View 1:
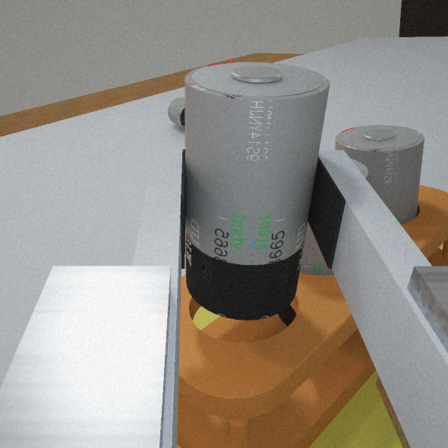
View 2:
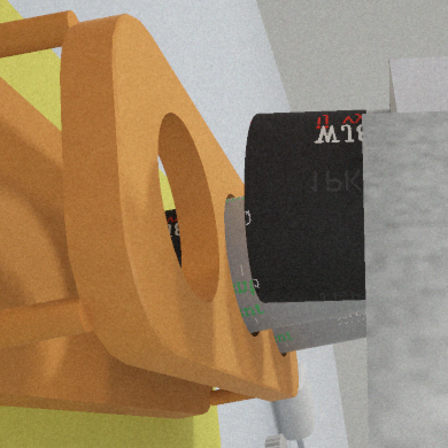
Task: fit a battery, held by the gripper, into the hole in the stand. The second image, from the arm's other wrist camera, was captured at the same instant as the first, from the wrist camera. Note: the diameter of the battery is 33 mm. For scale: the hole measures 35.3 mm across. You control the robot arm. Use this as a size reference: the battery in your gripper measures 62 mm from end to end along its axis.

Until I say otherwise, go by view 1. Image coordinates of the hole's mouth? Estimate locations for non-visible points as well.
(242, 303)
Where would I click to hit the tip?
(240, 280)
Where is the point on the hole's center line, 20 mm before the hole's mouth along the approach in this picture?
(237, 250)
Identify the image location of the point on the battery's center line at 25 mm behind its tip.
(245, 209)
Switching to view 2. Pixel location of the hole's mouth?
(192, 208)
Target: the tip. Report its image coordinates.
(260, 208)
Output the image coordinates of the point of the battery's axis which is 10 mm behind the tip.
(317, 206)
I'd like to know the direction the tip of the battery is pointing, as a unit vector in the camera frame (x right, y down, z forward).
[-1.00, 0.03, 0.02]
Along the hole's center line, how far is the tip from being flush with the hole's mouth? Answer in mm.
13.1 mm
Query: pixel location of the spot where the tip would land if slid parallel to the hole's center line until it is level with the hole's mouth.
(187, 222)
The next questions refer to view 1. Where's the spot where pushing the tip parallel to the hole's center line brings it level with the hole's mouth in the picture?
(243, 314)
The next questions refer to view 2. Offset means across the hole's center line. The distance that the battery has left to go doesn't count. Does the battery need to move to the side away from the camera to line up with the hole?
Yes
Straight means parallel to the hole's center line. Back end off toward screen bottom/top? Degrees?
Toward screen bottom, 9°
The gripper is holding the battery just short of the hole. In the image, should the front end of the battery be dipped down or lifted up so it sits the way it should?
down
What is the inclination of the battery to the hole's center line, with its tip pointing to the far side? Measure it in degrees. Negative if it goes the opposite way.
1
